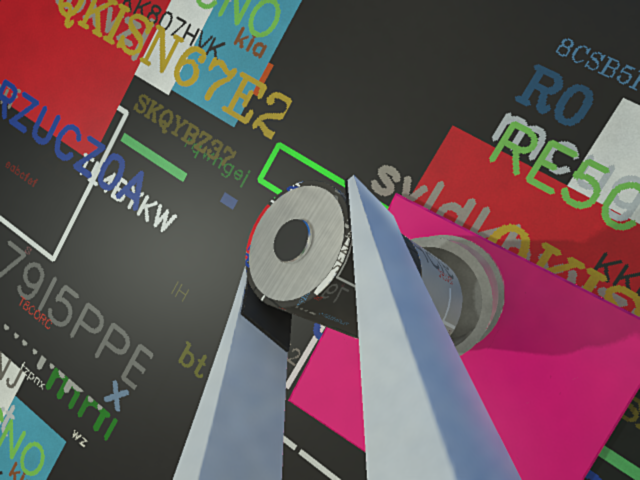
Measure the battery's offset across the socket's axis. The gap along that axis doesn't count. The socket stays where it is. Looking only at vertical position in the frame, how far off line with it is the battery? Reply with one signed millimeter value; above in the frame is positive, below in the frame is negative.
-0.9 mm

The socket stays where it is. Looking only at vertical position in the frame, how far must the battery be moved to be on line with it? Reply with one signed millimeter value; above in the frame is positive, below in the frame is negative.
+0.9 mm

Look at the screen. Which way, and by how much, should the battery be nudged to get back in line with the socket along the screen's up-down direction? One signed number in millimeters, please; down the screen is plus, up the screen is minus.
-0.9 mm

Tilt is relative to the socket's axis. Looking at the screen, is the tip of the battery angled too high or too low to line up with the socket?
Too low

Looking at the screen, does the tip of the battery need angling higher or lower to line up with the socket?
Higher

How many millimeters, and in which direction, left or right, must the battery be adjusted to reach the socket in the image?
2.0 mm, right

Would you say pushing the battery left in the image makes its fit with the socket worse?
Yes

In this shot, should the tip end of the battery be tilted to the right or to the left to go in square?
It should be tilted to the left.

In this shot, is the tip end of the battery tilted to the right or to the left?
It's tilted to the right.
